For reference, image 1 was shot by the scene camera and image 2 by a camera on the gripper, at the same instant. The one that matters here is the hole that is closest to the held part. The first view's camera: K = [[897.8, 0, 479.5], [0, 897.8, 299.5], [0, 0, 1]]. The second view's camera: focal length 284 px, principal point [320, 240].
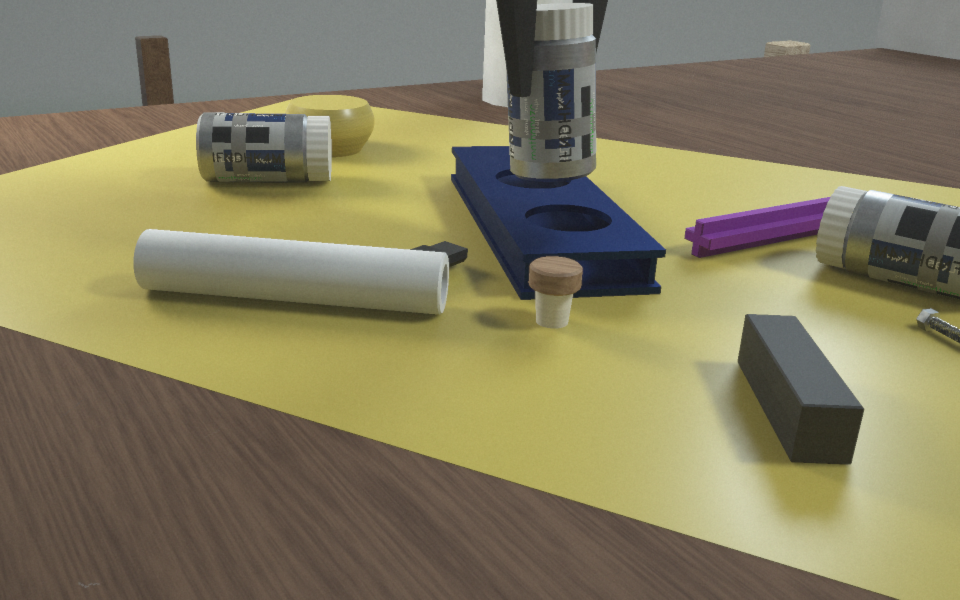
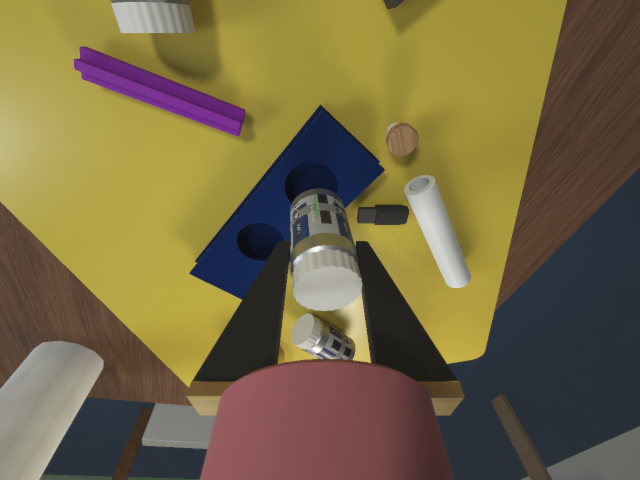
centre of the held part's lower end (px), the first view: [553, 171]
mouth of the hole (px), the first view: [568, 217]
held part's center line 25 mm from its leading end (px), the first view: [551, 117]
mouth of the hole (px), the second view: [311, 187]
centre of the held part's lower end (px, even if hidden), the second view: [317, 210]
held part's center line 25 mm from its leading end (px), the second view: [320, 232]
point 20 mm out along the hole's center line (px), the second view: [312, 200]
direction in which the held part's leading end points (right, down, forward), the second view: [-0.09, -0.66, 0.75]
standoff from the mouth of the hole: 21.0 mm
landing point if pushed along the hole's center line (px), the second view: [315, 197]
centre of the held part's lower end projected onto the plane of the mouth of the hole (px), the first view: [550, 215]

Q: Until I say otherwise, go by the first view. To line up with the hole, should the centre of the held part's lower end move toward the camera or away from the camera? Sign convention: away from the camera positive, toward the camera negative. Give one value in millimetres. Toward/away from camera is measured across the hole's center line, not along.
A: -1.3

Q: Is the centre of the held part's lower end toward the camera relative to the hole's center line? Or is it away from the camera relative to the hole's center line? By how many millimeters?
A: 1.3 mm away

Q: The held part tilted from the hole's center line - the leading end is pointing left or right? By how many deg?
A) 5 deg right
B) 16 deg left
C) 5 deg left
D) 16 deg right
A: A

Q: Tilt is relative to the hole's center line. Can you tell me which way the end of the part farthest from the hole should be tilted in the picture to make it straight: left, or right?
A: Right

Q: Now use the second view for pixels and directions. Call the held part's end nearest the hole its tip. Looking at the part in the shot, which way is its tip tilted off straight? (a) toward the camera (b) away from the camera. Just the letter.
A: a

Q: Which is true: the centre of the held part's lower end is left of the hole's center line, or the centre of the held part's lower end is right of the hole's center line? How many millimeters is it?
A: 3.0 mm right

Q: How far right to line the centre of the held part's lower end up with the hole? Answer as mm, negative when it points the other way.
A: -3.0
